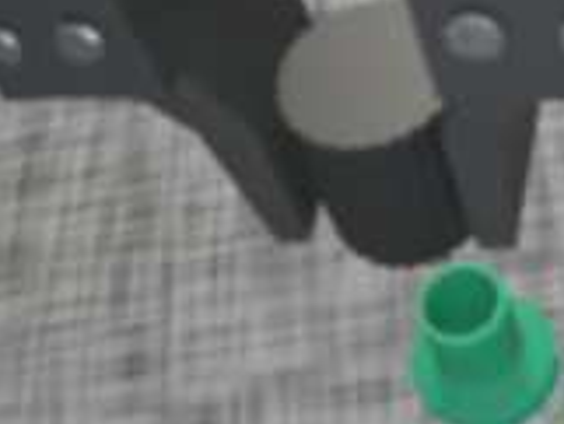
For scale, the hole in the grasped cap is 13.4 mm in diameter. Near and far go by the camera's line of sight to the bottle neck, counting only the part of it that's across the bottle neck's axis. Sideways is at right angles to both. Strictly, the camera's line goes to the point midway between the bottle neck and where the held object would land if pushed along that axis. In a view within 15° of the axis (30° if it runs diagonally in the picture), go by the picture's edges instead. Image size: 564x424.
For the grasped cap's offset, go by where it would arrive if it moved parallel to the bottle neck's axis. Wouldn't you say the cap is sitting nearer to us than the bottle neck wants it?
Yes

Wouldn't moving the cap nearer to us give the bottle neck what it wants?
No
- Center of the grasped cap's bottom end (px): [411, 196]
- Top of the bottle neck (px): [460, 301]
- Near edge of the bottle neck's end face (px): [476, 340]
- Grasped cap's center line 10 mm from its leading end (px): [390, 137]
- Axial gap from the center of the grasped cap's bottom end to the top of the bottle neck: 25 mm
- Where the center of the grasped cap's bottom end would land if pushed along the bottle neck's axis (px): [459, 315]
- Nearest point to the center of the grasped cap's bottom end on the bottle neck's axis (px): [413, 182]
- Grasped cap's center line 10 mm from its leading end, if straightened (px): [388, 137]
